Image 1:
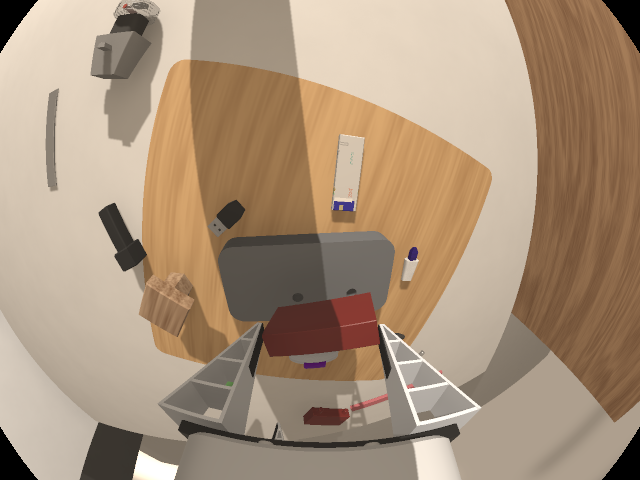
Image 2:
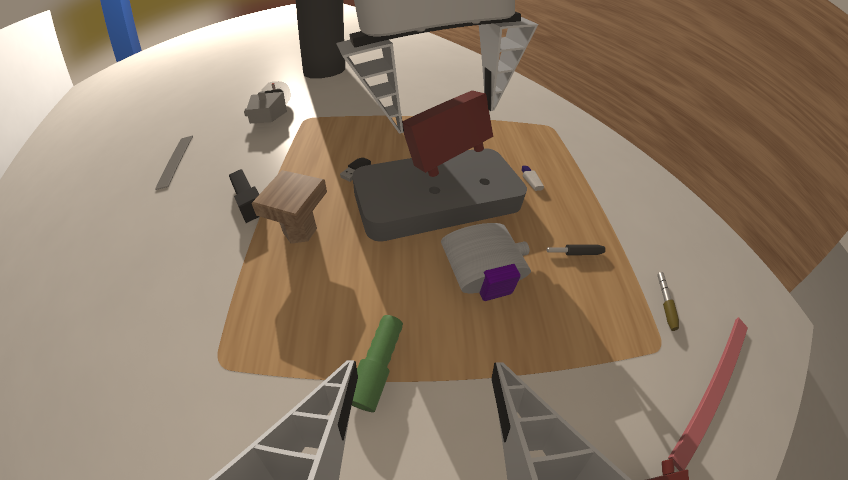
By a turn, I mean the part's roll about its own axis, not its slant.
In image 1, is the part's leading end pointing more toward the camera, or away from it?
Away
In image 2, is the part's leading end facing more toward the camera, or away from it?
Away
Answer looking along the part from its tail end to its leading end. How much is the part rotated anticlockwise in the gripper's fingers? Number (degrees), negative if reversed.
+13.7
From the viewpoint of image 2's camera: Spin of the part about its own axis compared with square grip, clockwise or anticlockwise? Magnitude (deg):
13.7° anticlockwise
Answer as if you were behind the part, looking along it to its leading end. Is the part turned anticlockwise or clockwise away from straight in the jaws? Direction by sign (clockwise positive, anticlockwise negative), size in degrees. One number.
-13.7
